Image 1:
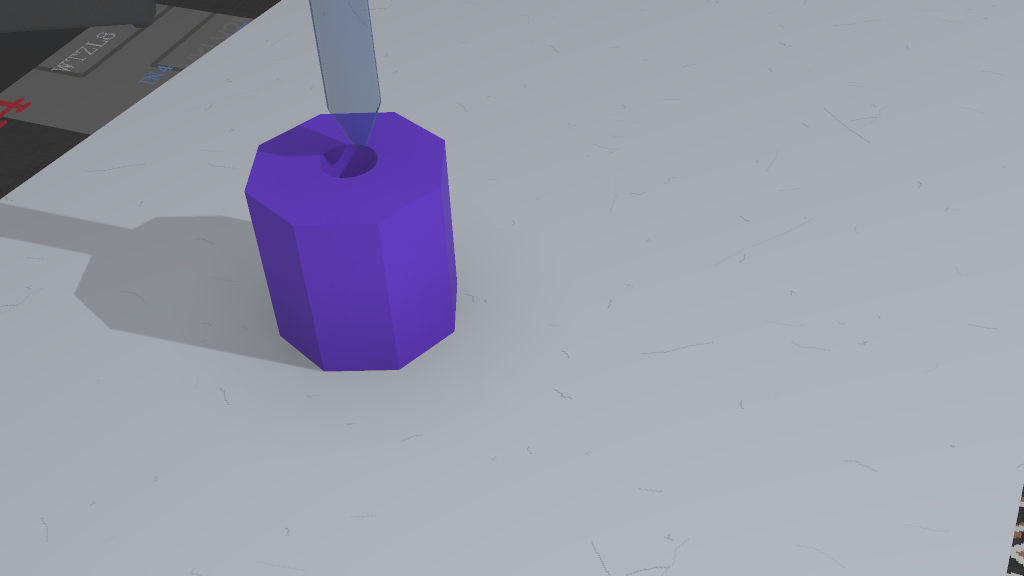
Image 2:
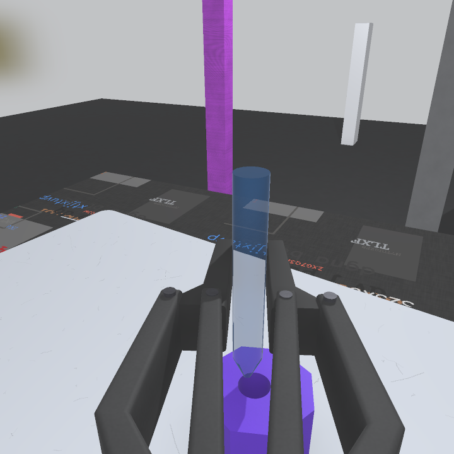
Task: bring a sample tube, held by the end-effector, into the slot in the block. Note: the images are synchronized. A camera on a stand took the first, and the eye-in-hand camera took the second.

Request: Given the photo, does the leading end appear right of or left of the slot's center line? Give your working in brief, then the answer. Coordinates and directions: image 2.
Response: Leading end at (247, 375), slot at (254, 385)
Gap along the axis ≈ 3.1 mm
Pushed straight in, it lands at (247, 379)
Its miss has a component of 7.4 px left
Scale that way ≈ 1.88 px/mm
Offset = 7.4 / 1.88 = 3.9 mm
Answer: Left

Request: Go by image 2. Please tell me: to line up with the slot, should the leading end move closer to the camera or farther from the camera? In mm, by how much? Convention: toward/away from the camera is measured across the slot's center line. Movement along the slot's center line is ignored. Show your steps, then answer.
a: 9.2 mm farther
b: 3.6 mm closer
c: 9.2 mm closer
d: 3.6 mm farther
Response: Image 2: leading end at (247, 375), slot at (254, 385)
Image 1: leading end at (360, 143), slot at (348, 160)
Let g be the gap along the axis, d the offset away from image 2's camera, and s the offset to the right in image 2
s ≈ -3.9 mm
In image 2 it looks 4.7 mm out along the axis: 0.67 g + 0.74 d + 0.01 s = 4.7
In image 1 it looks 4.4 mm out along the axis: 0.83 g - 0.08 d - 0.55 s = 4.4
Solving: g = 3.1 mm, d = 3.6 mm
Answer: b

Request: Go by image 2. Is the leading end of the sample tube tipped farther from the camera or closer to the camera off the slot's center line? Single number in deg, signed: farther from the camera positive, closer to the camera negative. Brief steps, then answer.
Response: If it were straight, the sample tube would be seen about 44° from end-on
It's seen about 44° from end-on
Its tail end leans 44 - 44 = 0°
Answer: 0

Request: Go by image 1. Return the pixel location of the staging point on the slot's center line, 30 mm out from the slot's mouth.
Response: (333, 71)

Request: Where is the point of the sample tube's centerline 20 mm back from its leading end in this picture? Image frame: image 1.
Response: (351, 84)

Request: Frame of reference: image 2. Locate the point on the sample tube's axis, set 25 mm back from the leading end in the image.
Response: (247, 338)

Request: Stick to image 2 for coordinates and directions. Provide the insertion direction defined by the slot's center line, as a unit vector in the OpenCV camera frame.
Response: [0.01, 0.90, 0.44]

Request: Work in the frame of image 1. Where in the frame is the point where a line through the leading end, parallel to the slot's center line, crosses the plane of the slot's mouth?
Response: (361, 152)

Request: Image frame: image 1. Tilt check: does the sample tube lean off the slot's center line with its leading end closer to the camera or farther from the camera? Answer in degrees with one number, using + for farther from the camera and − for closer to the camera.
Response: 0
